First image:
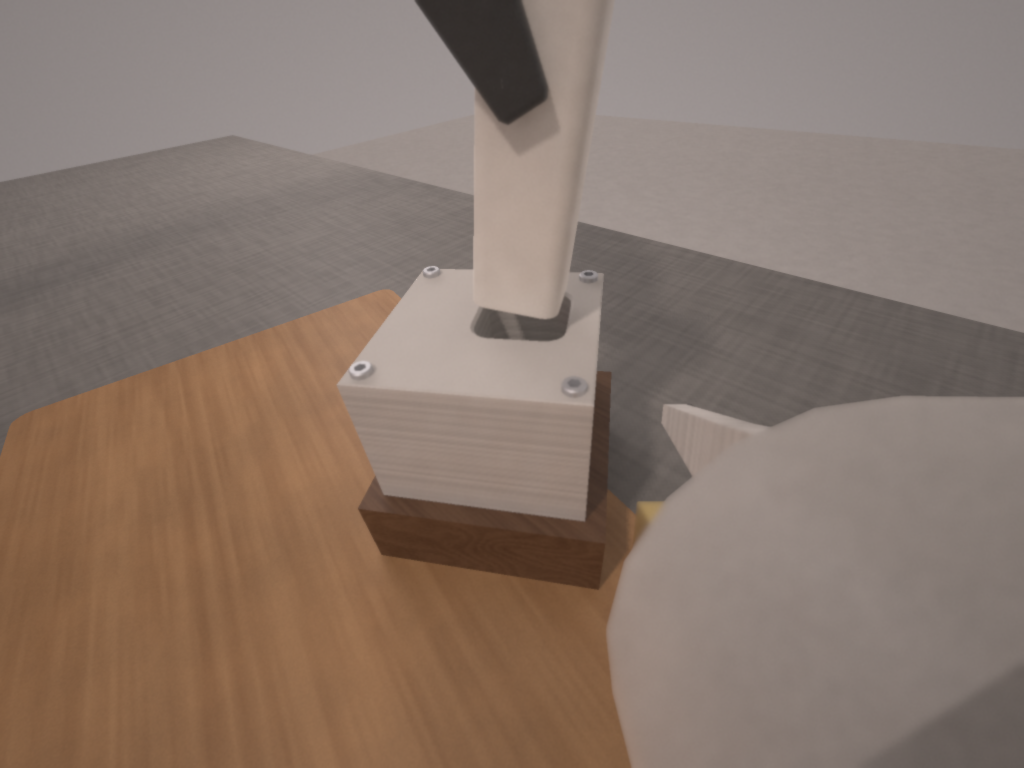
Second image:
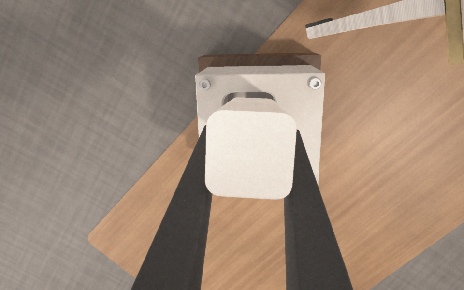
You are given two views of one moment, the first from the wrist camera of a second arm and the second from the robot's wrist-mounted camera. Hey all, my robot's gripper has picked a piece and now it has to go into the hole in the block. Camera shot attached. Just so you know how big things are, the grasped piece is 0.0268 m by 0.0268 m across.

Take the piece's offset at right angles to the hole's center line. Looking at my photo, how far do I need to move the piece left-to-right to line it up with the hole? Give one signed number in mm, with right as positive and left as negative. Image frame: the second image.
-1.8 mm
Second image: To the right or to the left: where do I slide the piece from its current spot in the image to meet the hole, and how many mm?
To the left, 1.8 mm
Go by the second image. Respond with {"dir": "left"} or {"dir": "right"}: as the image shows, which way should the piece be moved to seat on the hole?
{"dir": "left"}
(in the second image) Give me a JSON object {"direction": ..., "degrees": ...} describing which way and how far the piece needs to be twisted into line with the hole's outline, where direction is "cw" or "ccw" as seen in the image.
{"direction": "ccw", "degrees": 3}
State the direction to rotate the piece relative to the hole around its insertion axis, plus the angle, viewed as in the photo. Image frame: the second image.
counterclockwise, 3°
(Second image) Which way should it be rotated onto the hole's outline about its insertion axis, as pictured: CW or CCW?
CCW
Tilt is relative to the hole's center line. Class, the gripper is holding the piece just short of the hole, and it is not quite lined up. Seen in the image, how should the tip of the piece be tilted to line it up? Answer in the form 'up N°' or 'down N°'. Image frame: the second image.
up 8°
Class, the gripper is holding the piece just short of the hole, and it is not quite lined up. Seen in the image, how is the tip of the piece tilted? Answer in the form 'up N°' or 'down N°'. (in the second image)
down 8°
